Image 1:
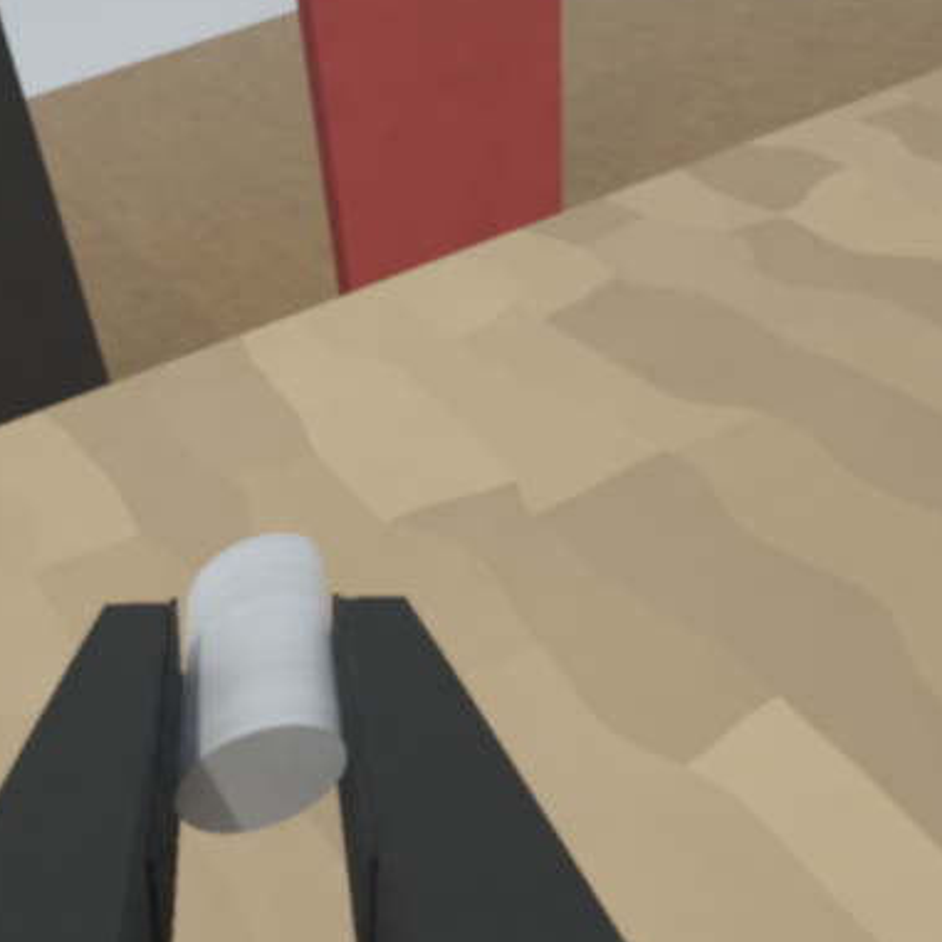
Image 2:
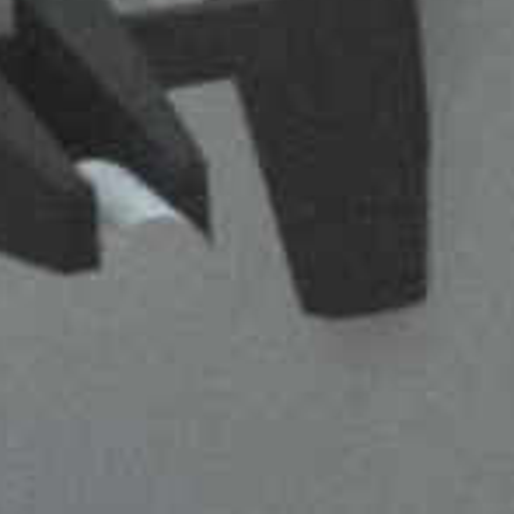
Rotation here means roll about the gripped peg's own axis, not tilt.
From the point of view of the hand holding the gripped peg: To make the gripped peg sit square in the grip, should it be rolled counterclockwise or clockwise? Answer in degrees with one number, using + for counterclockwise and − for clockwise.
-30.2
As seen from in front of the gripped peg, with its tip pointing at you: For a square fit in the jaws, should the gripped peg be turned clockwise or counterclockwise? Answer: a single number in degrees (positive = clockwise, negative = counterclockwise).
-30.2
